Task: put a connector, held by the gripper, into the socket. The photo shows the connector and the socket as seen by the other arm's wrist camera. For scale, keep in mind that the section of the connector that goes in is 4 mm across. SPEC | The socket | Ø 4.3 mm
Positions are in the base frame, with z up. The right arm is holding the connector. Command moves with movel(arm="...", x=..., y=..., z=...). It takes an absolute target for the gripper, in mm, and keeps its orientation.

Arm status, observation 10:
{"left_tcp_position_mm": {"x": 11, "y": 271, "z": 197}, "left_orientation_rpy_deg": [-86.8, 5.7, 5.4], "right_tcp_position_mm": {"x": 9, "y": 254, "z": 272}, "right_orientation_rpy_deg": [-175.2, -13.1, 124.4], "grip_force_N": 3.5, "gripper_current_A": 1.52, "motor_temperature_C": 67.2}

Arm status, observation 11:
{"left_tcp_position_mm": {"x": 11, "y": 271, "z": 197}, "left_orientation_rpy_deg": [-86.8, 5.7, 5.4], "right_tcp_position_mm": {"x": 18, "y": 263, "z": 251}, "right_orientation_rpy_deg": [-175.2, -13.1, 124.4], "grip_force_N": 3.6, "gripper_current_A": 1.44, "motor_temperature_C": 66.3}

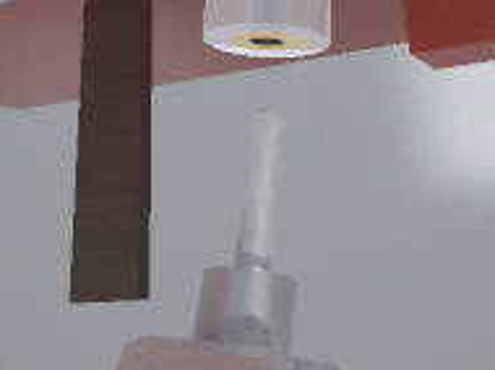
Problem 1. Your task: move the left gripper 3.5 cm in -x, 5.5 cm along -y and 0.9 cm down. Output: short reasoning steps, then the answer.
Now at {"x": 11, "y": 271, "z": 197}
Move by {"x": -35, "y": -55, "z": -9}
x: 11 - 35 = -24
y: 271 - 55 = 216
z: 197 - 9 = 188
So: movel(arm="left", x=-24, y=216, z=188)

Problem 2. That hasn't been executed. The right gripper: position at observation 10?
{"x": 9, "y": 254, "z": 272}
